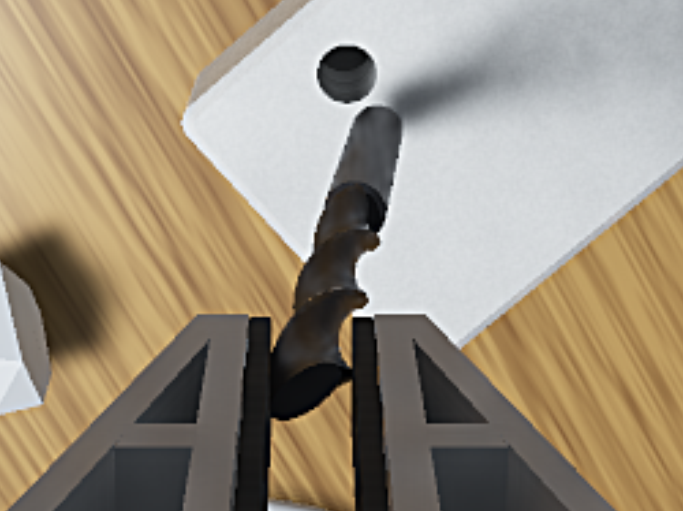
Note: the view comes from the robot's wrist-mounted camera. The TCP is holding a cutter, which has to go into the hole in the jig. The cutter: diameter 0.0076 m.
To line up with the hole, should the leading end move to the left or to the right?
left
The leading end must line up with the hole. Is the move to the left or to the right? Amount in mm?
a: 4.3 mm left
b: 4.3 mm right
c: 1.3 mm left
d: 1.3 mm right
a
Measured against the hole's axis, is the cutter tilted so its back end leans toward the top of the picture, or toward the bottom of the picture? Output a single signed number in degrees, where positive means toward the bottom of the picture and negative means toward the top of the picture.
0
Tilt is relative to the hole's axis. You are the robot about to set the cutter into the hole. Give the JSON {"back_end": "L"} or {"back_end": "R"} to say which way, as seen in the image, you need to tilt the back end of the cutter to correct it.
{"back_end": "R"}
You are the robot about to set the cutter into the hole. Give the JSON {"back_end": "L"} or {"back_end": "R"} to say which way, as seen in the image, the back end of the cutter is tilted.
{"back_end": "L"}
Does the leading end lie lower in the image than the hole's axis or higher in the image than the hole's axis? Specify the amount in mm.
6.5 mm lower
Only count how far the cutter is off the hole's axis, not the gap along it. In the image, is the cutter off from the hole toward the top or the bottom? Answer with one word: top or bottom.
bottom
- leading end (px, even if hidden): [377, 129]
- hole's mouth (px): [347, 74]
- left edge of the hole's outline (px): [316, 74]
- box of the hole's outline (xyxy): [317, 44, 377, 103]
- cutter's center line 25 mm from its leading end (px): [365, 174]
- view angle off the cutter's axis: 14°
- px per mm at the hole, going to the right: 6.6
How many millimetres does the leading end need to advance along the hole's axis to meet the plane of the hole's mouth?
Can't tell exactly when looking along the axis: probably 0 to 14 mm. A look from the side would help.
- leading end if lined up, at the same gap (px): [348, 85]
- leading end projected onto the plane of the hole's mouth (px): [375, 116]
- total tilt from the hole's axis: 6°
